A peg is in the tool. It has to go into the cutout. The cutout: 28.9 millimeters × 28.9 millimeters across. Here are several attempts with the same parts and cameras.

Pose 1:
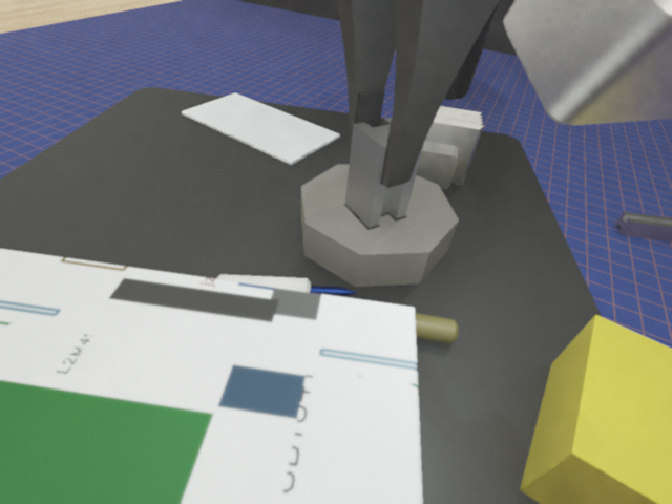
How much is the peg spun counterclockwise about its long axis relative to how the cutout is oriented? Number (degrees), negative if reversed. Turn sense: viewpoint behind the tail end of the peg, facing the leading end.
0

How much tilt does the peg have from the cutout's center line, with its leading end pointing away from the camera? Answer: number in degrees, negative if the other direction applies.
0

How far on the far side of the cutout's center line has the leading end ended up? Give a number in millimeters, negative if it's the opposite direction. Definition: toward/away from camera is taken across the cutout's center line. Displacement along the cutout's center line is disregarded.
0.0

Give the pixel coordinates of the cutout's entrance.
x=374, y=209

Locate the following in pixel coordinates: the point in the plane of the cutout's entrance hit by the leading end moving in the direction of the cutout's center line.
x=374, y=209

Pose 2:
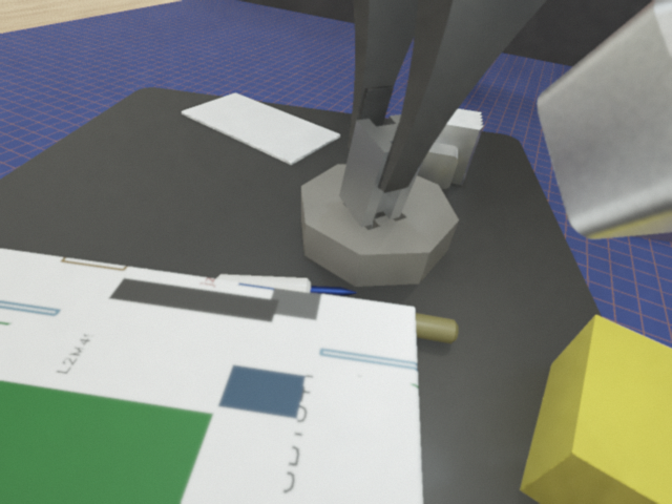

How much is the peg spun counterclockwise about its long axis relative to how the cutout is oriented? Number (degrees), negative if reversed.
-2

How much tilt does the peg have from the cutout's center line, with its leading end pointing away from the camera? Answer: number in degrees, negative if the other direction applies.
6

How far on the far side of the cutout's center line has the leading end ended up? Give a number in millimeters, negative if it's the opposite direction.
-5.2

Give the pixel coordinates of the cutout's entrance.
x=374, y=209

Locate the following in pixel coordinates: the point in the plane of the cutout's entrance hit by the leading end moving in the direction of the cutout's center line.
x=367, y=213

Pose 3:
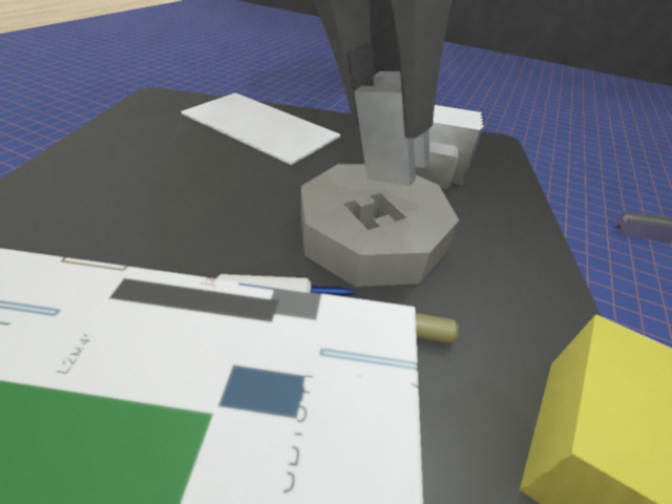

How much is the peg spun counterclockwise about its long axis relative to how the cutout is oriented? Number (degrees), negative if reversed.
28

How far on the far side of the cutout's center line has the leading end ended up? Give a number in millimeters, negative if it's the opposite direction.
8.9

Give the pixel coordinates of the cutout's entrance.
x=374, y=209

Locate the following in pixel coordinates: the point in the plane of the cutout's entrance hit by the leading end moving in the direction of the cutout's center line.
x=391, y=204

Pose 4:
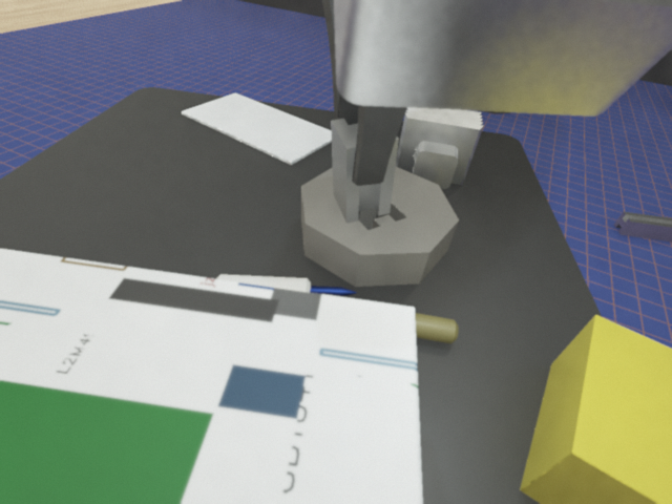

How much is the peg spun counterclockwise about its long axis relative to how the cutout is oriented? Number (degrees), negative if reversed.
-13

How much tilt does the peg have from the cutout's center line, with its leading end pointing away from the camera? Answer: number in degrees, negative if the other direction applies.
7

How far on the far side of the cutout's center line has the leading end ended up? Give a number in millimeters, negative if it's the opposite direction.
0.4

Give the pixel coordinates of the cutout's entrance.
x=374, y=209

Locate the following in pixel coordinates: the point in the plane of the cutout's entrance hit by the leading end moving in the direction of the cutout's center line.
x=360, y=207

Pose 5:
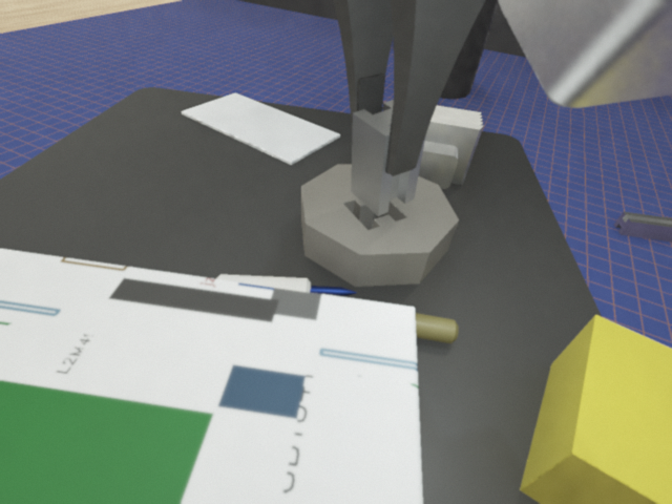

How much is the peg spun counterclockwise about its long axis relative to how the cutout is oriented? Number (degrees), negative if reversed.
4

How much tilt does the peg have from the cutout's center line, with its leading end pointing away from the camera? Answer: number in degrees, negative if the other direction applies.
5

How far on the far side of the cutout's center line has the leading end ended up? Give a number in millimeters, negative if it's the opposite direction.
2.7

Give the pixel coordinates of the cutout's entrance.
x=374, y=209

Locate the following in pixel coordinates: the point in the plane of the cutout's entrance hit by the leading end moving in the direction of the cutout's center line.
x=379, y=208

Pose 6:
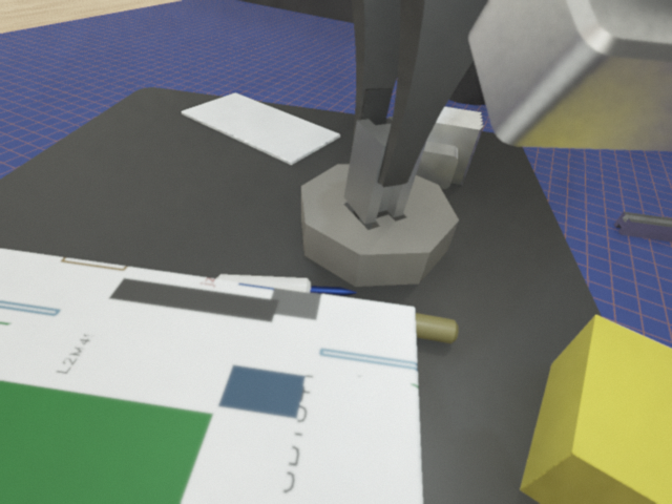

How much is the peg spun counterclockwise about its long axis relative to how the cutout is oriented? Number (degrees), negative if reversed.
-3

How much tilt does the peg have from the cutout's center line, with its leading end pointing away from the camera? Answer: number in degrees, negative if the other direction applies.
1

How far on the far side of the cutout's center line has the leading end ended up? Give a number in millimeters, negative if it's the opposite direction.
2.0

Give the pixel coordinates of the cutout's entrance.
x=374, y=209

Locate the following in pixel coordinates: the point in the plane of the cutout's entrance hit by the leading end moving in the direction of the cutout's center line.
x=372, y=207

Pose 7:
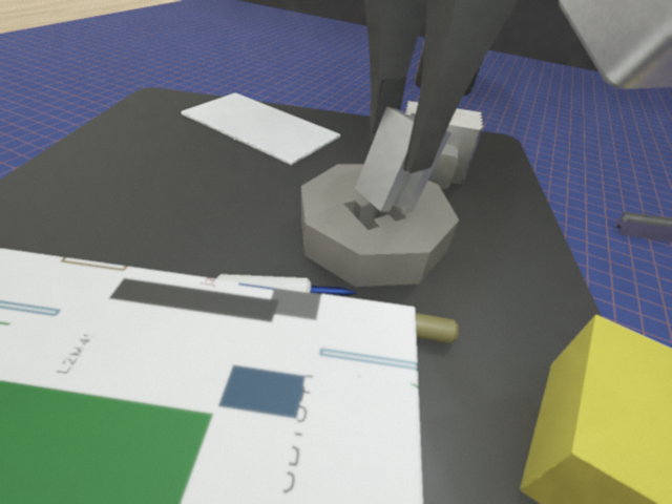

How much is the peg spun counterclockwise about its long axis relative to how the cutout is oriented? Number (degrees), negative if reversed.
1

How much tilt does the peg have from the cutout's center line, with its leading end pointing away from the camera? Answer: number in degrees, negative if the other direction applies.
-14

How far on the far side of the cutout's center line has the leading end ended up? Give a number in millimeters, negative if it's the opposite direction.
4.5

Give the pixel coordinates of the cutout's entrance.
x=374, y=209

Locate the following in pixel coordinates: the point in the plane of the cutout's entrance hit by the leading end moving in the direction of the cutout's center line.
x=382, y=206

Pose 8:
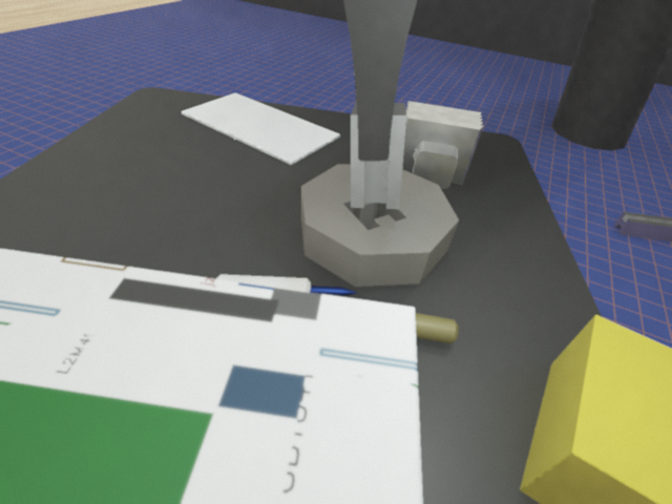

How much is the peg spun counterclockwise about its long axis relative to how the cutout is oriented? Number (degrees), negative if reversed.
-37

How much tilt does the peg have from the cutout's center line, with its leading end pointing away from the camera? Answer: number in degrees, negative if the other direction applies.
-9

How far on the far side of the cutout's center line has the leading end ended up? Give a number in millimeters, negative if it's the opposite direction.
-2.7

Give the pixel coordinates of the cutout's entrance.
x=374, y=209

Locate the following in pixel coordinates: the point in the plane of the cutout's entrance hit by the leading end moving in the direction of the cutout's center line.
x=373, y=212
